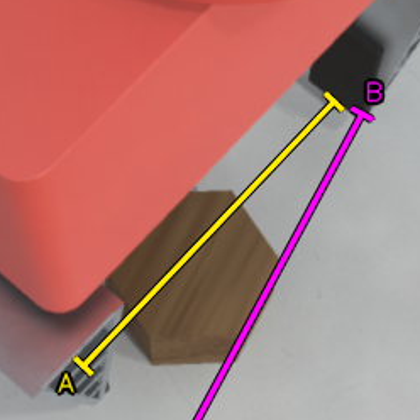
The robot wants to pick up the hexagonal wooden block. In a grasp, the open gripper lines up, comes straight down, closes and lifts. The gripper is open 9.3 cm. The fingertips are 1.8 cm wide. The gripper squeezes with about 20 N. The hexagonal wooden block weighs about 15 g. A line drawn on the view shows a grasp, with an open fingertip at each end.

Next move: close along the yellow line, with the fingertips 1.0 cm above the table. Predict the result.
It's held firmly, and lifts cleanly.
